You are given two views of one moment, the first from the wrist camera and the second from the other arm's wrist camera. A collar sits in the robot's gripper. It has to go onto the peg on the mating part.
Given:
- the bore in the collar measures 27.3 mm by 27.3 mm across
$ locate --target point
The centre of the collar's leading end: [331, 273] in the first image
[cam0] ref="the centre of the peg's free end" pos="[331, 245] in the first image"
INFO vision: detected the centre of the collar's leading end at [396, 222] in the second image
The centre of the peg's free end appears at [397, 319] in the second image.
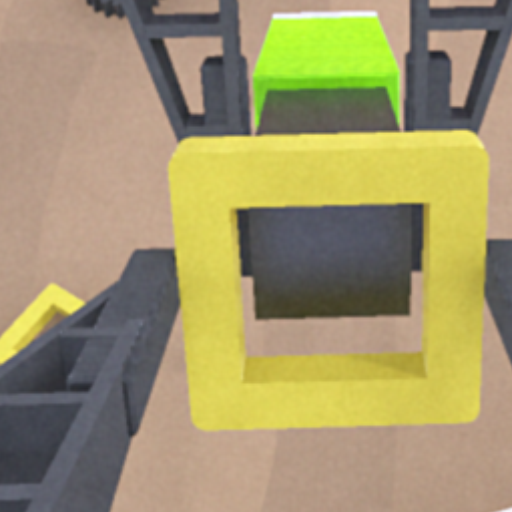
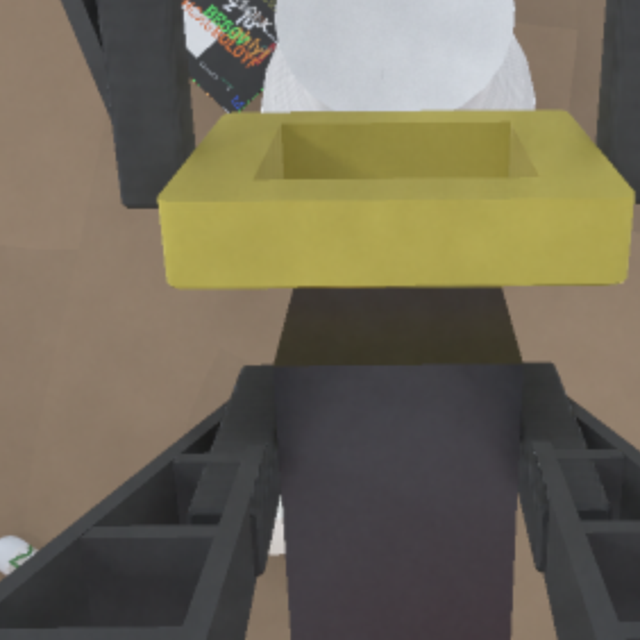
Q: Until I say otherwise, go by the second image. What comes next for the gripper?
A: It's lined up and straight, so push it straight on.
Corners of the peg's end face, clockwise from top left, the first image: [245, 170], [411, 165], [410, 315], [254, 320]
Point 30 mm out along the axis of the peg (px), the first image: [333, 329]
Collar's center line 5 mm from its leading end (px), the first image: [332, 287]
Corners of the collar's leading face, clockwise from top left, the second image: [229, 177], [562, 174], [631, 286], [162, 290]
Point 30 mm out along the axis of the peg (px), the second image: [395, 47]
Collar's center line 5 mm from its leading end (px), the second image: [396, 177]
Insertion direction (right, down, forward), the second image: [0.01, 0.91, 0.42]
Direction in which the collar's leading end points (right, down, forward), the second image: [0.01, 0.91, 0.42]
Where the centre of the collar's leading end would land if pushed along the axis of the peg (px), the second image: [397, 319]
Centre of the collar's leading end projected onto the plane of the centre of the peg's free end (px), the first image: [331, 245]
